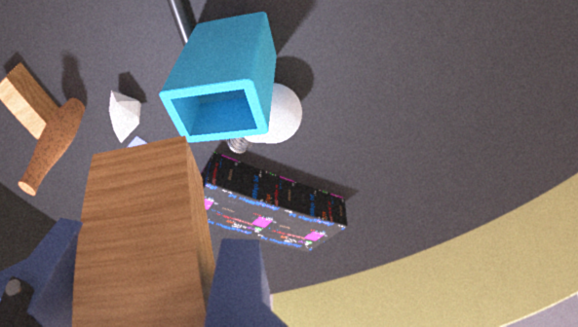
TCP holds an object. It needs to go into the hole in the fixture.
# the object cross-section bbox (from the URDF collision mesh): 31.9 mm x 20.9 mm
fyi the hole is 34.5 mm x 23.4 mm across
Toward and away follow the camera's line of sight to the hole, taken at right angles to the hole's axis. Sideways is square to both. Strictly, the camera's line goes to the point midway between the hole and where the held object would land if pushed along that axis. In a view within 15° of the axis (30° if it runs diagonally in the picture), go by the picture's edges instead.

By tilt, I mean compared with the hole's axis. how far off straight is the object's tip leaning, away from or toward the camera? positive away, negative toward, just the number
+10.3°
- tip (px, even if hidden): (148, 166)
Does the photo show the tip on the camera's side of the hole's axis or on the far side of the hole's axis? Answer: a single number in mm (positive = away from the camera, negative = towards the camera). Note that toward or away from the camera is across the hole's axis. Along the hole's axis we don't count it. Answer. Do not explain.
-9
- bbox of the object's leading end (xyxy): [95, 135, 199, 192]
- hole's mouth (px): (214, 114)
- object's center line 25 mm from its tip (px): (147, 230)
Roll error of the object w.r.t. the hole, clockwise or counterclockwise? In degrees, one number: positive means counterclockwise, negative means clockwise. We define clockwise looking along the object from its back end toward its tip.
-7.5
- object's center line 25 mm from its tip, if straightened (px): (125, 232)
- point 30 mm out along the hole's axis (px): (199, 167)
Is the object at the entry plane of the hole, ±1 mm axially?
no
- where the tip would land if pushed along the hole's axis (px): (181, 86)
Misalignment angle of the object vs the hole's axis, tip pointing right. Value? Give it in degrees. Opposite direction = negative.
-13.9
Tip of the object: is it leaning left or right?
Left.
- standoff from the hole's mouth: 43 mm
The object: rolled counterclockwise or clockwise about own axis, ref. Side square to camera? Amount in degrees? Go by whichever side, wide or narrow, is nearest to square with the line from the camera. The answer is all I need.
22.6° counterclockwise
